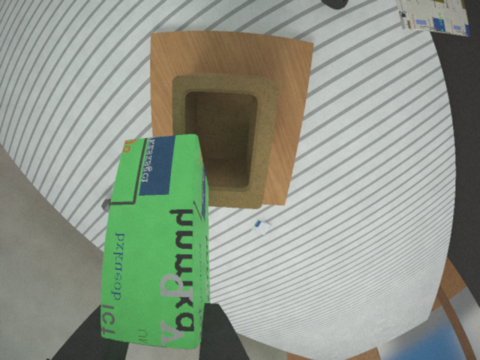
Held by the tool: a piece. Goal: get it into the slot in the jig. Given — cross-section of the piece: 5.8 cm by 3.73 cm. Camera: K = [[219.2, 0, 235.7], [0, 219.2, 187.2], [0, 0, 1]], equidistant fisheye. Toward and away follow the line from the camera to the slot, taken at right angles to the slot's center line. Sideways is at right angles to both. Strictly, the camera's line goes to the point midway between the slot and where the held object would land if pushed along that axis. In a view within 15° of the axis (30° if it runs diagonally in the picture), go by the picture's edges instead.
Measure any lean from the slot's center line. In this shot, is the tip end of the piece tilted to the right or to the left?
It's tilted to the left.
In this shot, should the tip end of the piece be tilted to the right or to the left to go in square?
It should be tilted to the right.
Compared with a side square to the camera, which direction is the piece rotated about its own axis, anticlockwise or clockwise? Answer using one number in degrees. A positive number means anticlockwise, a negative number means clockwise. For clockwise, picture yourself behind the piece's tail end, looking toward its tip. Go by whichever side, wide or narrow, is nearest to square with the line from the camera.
17
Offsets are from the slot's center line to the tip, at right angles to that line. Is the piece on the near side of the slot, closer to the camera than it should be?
No
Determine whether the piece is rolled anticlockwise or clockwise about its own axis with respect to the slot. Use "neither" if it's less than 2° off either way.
anticlockwise
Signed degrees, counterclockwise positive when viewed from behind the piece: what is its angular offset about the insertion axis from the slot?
+4
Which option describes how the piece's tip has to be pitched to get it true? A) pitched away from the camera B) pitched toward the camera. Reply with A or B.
A
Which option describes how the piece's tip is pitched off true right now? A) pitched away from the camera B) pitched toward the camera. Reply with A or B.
B
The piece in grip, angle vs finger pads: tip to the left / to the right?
left
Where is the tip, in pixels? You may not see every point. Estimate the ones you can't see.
[172, 168]
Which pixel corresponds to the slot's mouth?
[218, 144]
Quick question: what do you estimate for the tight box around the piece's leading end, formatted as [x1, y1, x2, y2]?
[123, 133, 208, 191]
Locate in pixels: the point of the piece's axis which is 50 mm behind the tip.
[166, 256]
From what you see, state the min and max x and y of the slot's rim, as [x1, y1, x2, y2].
[184, 91, 259, 190]
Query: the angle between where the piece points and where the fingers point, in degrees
32°
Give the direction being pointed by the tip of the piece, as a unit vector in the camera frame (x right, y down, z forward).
[-0.05, -0.89, 0.45]
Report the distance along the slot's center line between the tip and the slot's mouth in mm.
18 mm
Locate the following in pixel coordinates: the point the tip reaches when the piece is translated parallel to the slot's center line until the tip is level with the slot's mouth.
[179, 155]
